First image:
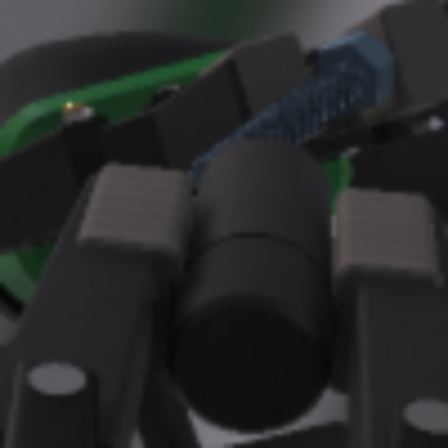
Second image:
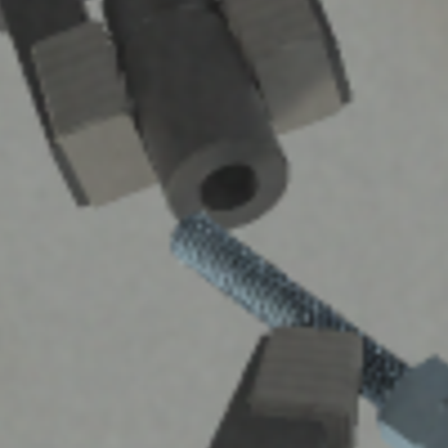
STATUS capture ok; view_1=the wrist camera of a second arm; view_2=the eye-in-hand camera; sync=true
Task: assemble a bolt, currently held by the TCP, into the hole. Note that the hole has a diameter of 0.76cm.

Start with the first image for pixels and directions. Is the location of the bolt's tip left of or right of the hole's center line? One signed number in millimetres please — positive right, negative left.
-6.4
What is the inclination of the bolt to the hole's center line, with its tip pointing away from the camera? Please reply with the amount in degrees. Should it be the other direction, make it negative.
7
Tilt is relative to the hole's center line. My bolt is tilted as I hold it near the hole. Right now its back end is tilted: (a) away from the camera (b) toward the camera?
b
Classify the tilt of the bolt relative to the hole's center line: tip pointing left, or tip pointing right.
left
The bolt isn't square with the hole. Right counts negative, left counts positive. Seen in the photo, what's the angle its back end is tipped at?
-27°
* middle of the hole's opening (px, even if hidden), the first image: (264, 197)
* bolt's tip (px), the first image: (211, 180)
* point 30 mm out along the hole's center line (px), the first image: (274, 102)
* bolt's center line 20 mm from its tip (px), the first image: (294, 117)
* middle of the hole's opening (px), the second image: (229, 188)
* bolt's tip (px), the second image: (187, 233)
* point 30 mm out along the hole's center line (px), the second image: (306, 380)
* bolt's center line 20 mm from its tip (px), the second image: (311, 326)
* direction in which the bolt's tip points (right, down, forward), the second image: [-0.77, -0.49, 0.42]
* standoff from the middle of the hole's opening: 5.0 mm
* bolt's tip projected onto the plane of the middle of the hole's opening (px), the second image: (176, 203)
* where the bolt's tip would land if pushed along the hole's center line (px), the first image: (207, 198)
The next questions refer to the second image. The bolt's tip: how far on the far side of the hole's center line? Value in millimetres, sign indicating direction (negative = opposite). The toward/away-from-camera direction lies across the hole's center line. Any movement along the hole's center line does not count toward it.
-0.7
